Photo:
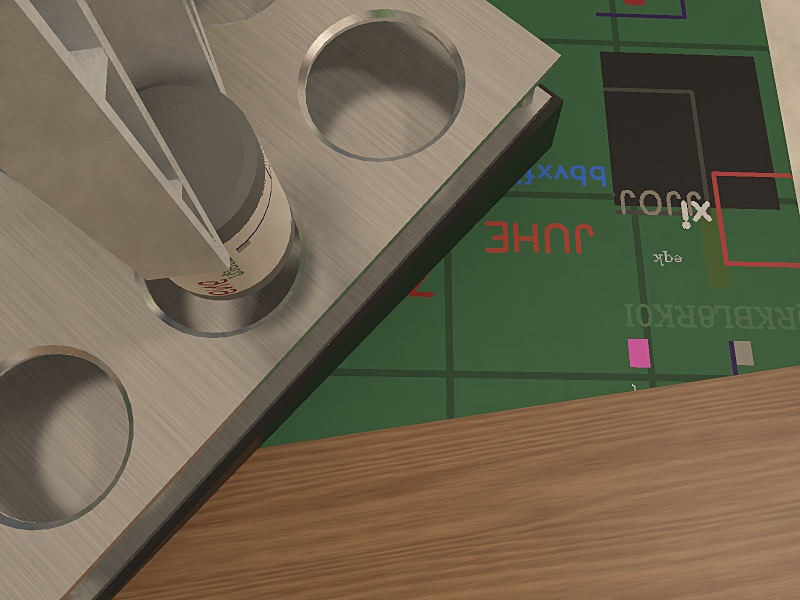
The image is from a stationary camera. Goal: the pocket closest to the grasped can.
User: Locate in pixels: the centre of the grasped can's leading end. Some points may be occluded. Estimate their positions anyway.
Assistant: (226, 234)
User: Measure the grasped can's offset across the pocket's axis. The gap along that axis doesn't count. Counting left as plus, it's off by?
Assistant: -5.0 mm
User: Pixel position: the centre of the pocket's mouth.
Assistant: (219, 251)
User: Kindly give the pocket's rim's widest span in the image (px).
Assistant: 164 px
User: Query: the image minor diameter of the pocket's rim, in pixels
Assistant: 150 px
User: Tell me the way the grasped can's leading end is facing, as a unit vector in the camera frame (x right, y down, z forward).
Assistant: [0.04, 0.23, 0.97]
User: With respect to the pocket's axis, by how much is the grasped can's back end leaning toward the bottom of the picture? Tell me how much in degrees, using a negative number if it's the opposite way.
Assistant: 2
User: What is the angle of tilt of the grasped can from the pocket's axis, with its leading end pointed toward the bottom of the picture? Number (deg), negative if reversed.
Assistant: -2
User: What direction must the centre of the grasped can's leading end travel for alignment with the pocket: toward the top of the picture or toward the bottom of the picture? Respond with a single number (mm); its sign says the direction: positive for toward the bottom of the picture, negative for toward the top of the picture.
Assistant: 0.3
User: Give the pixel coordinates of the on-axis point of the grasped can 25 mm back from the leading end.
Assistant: (198, 198)
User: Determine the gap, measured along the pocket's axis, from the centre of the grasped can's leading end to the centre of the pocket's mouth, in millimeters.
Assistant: 12.2 mm
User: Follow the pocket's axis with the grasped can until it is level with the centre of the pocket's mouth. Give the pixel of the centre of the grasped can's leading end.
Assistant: (239, 250)
